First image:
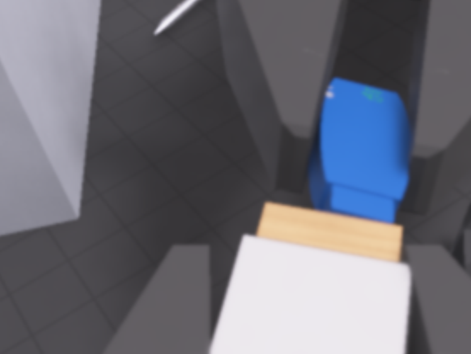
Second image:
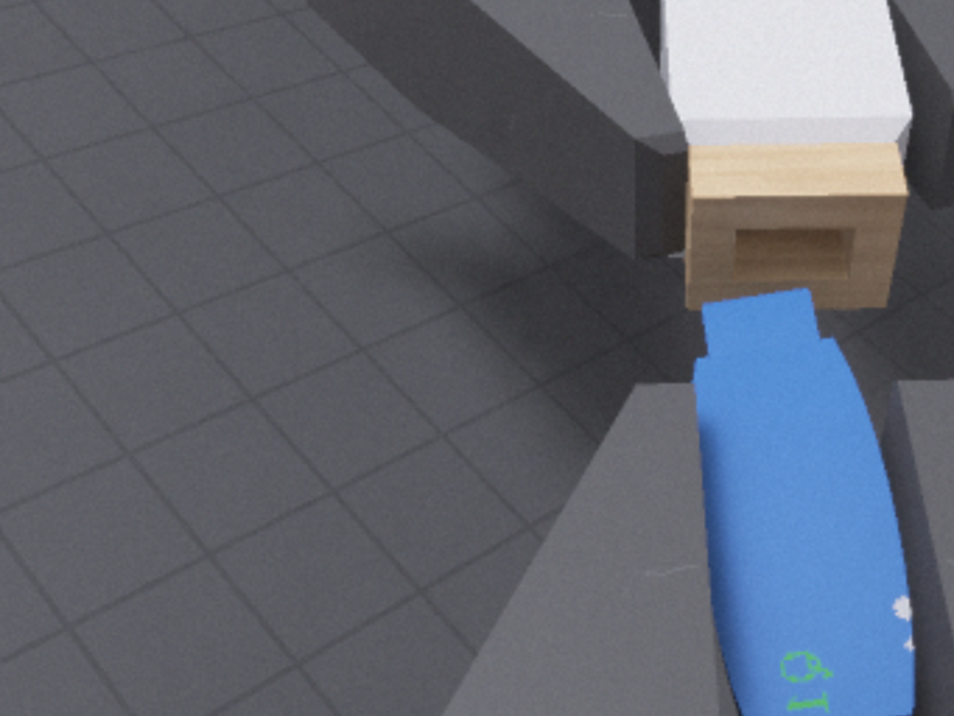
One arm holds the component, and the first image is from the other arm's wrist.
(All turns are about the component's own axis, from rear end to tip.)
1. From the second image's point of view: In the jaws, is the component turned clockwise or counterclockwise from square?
counterclockwise
